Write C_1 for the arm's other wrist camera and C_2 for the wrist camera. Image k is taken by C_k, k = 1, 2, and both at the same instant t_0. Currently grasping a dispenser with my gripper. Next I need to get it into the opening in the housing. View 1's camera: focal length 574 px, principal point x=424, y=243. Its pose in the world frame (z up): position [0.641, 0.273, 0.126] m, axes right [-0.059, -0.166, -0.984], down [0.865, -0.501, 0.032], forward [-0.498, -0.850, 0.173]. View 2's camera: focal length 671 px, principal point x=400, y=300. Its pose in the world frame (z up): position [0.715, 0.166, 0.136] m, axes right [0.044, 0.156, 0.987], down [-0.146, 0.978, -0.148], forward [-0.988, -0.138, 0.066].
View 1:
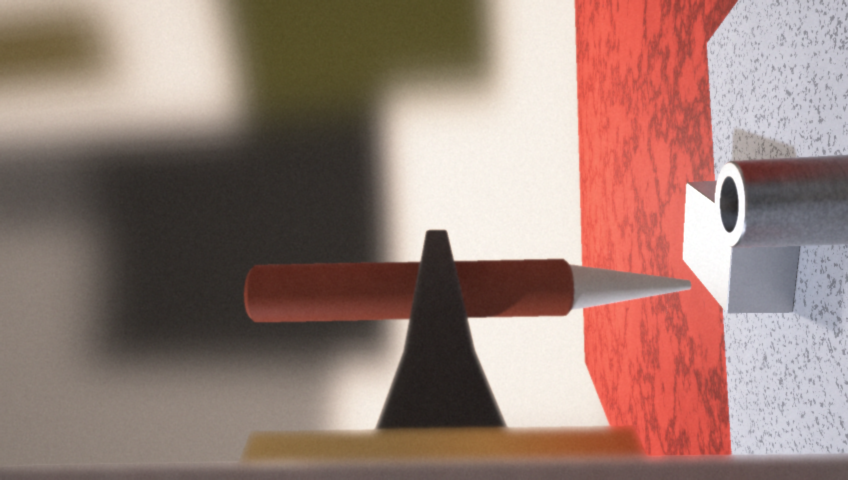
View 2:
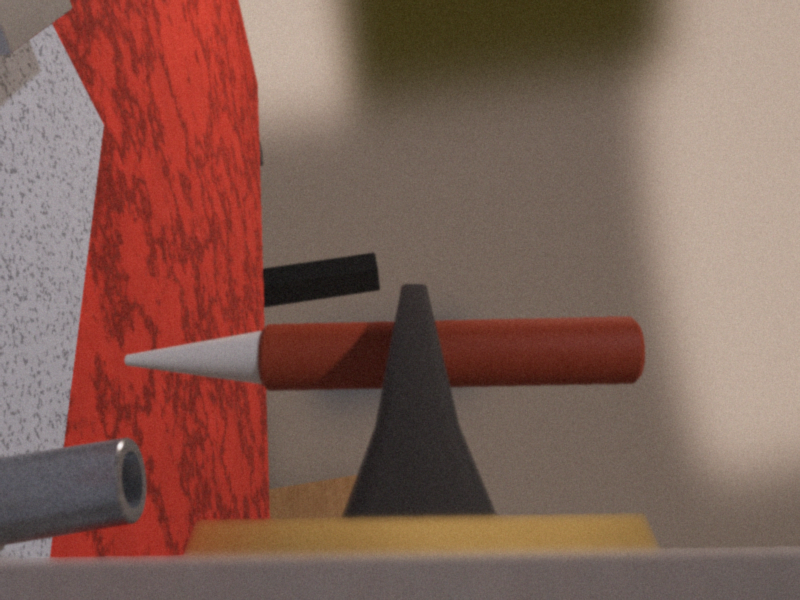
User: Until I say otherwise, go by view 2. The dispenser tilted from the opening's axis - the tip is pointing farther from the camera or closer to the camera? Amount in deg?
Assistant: 4° farther
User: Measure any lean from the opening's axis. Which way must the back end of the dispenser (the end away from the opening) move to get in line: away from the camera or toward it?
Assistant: Away from the camera
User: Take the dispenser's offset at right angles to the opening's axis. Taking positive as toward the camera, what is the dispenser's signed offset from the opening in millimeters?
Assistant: +5.3 mm
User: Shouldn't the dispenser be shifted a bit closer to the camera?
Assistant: No
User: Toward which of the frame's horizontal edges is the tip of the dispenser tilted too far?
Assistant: Toward the top edge
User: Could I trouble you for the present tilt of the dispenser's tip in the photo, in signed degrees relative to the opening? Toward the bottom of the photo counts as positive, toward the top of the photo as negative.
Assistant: -8°
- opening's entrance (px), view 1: x=728, y=204
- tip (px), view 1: x=689, y=284
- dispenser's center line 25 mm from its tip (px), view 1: x=575, y=286
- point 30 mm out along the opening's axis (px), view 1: x=568, y=211
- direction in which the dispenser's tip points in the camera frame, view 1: [1.00, -0.02, -0.02]
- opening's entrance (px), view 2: x=132, y=479
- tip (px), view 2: x=126, y=360
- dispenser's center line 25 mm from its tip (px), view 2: x=255, y=357
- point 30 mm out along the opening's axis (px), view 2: x=284, y=454
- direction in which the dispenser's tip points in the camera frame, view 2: [-1.00, 0.02, 0.02]
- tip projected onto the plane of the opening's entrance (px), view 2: x=110, y=362
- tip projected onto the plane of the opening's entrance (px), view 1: x=704, y=284
